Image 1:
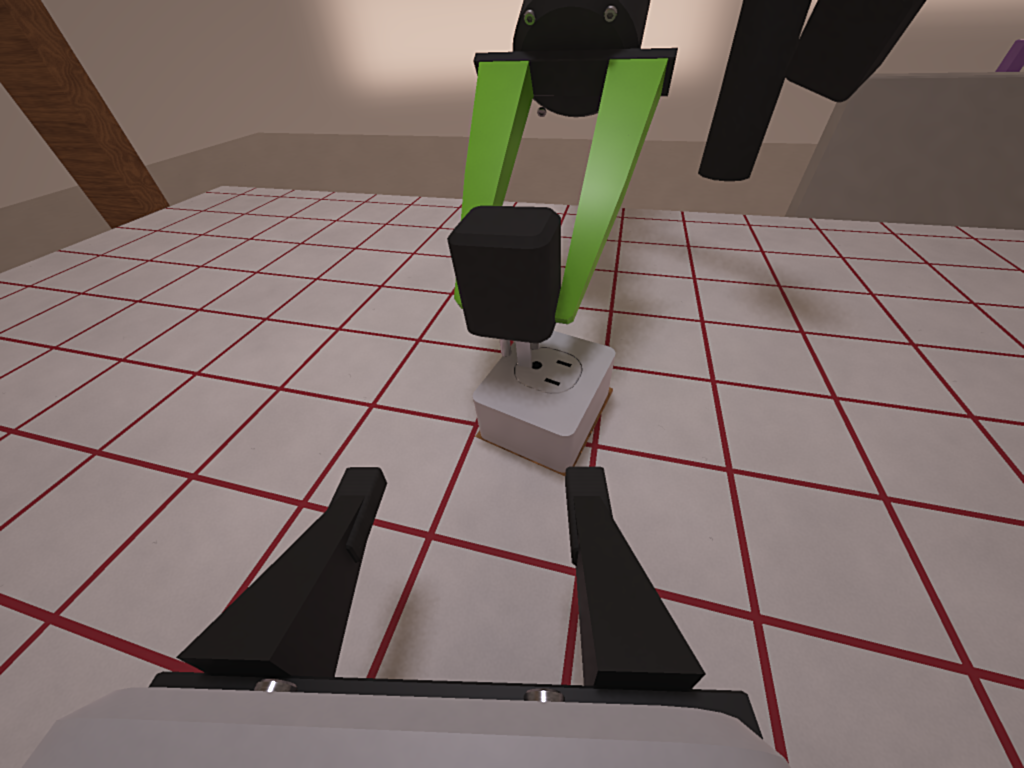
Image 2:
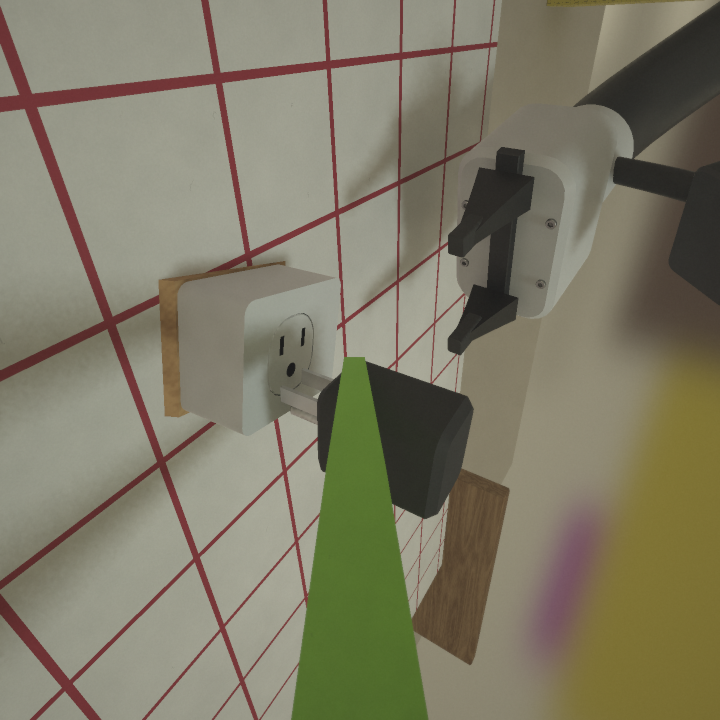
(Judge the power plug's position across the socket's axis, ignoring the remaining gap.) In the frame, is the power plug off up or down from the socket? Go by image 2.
down
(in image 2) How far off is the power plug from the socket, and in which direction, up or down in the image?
13.9 mm down
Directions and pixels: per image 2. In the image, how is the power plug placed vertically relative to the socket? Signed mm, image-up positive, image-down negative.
-13.9 mm
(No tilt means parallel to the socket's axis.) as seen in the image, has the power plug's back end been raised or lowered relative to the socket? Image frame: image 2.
it's been lowered.
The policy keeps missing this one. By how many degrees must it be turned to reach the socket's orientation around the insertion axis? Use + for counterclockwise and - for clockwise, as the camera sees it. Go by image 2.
-12°
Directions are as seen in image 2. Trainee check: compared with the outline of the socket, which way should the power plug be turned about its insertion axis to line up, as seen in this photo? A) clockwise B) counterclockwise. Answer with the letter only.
A
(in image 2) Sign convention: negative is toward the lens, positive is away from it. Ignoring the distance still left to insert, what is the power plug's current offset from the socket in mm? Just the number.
6.9
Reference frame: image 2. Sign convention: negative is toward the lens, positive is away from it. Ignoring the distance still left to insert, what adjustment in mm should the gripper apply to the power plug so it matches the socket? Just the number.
-6.9
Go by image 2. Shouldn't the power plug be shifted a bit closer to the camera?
Yes
